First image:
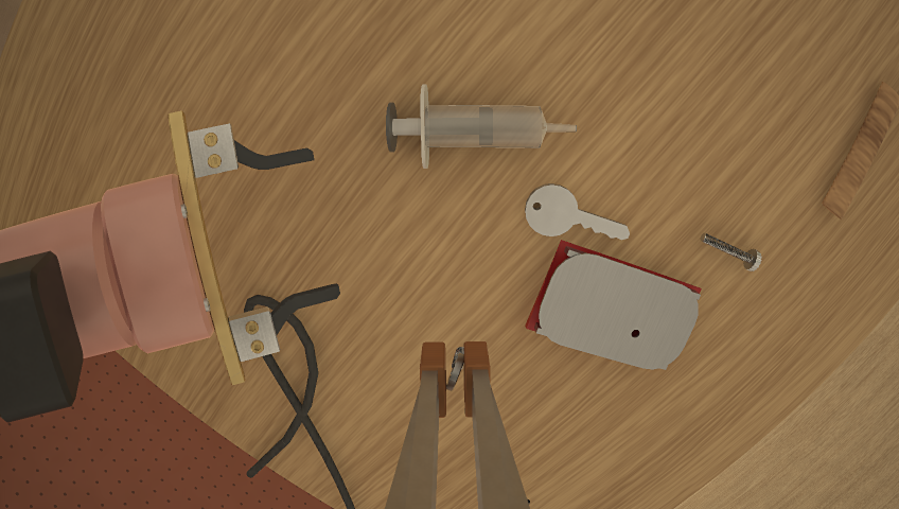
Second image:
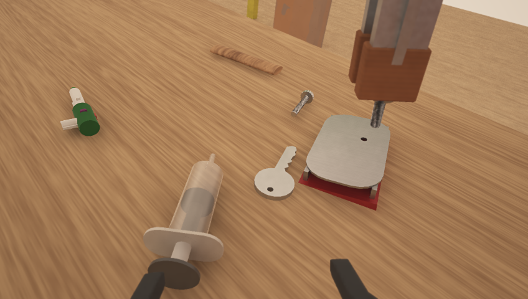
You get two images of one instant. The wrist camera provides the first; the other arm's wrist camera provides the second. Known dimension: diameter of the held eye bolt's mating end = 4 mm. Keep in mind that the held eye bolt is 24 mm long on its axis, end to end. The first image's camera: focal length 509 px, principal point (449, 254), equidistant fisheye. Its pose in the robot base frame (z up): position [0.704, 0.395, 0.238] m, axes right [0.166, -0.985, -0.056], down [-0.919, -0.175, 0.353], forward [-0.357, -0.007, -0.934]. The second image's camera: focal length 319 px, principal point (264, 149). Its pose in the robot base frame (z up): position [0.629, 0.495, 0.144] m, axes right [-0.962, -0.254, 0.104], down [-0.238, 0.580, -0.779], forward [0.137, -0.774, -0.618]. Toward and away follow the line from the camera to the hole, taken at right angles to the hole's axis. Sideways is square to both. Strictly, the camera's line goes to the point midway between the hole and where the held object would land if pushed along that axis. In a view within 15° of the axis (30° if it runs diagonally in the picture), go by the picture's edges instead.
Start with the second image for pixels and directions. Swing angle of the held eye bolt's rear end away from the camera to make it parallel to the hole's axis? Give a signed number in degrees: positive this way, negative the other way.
6.4
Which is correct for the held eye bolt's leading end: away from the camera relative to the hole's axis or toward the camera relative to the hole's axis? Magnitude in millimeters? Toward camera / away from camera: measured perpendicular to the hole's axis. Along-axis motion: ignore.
Toward, 94 mm
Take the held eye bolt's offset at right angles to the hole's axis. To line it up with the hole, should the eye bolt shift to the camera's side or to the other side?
the other side
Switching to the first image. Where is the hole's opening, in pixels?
(635, 333)
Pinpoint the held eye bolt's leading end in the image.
(461, 351)
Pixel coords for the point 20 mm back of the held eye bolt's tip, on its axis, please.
(454, 375)
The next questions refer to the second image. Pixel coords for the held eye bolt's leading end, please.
(374, 125)
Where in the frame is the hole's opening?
(363, 139)
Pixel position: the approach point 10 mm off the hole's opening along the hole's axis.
(366, 127)
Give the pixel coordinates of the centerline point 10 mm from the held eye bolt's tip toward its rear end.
(380, 103)
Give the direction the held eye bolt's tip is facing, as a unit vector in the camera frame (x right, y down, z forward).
[0.04, 0.74, 0.67]
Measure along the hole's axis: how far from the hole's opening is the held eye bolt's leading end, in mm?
67 mm
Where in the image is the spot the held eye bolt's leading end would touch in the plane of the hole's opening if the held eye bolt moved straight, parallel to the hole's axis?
(346, 236)
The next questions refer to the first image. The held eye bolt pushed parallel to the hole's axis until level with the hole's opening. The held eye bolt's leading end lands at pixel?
(461, 291)
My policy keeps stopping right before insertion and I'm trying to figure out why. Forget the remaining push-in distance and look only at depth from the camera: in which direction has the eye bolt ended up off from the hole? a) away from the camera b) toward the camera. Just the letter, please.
b
